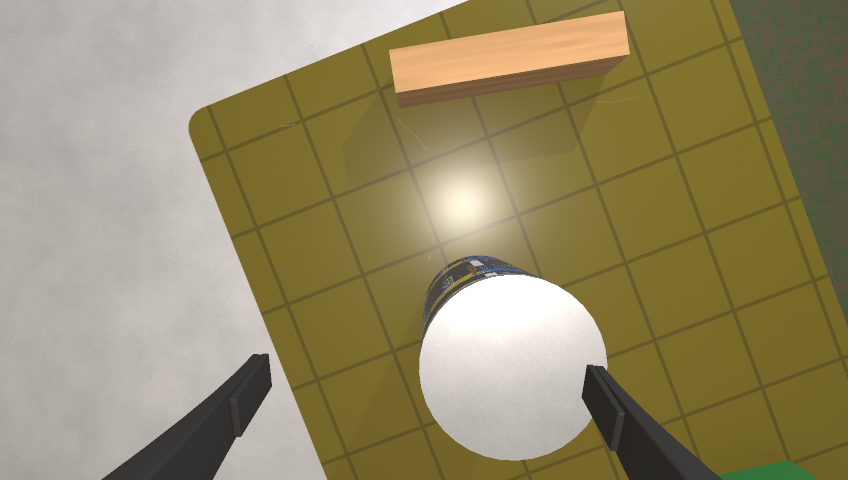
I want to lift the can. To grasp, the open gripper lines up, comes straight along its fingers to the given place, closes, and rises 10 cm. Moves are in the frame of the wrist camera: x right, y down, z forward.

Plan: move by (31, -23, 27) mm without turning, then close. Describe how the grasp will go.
The fingers miss it, and close on air.

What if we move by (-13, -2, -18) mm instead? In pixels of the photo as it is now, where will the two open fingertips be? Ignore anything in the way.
(193, 387) and (563, 400)

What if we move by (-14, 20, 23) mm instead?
(257, 403) and (518, 413)
